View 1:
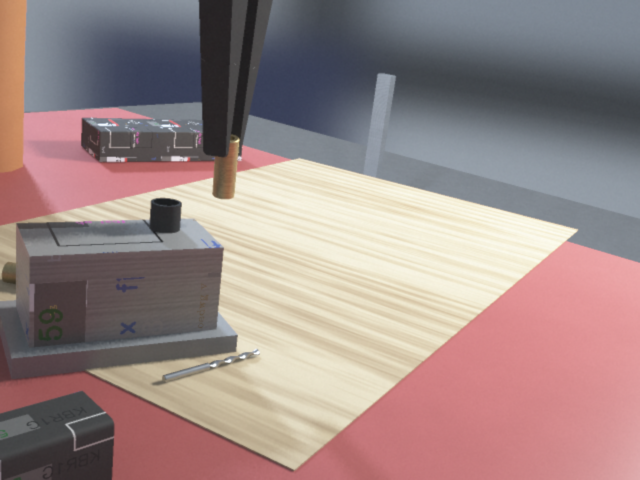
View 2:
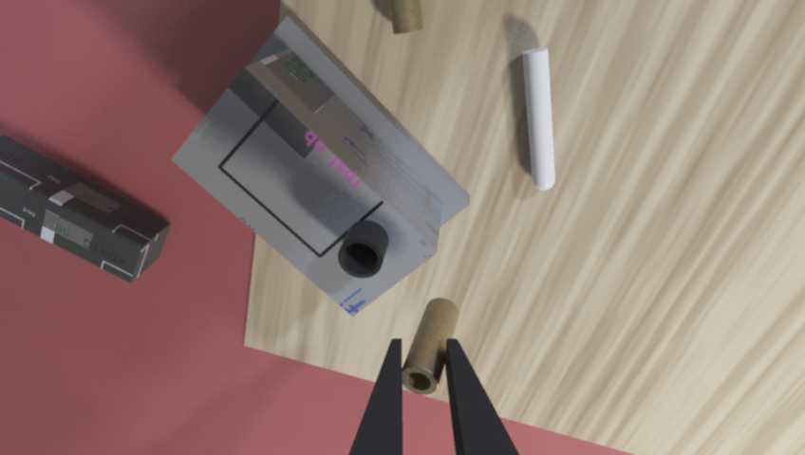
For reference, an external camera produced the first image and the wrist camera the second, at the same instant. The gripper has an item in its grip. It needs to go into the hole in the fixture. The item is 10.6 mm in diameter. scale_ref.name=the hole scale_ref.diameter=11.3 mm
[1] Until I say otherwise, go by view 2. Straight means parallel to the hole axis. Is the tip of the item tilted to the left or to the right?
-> The tip is tilted to the right.
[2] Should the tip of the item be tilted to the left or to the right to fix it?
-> The tip should be tilted to the left.
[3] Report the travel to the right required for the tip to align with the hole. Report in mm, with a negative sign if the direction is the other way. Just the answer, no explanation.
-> -28
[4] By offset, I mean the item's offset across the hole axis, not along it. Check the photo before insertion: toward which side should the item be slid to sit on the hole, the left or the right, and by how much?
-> The left, 28 mm
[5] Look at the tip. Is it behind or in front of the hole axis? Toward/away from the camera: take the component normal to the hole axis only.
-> Behind
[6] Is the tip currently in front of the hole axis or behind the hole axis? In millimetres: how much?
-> Behind, 11 mm
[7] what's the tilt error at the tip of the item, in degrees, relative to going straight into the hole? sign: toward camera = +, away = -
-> +5°
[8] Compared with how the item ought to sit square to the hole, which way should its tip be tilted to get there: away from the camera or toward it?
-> Away from the camera
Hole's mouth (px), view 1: (166, 202)
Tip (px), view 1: (223, 194)
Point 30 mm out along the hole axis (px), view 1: (170, 136)
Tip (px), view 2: (442, 311)
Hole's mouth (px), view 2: (360, 259)
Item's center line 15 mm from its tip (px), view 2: (431, 344)
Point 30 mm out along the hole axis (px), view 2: (335, 321)
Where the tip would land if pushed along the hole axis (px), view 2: (442, 309)
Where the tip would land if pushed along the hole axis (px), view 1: (223, 196)
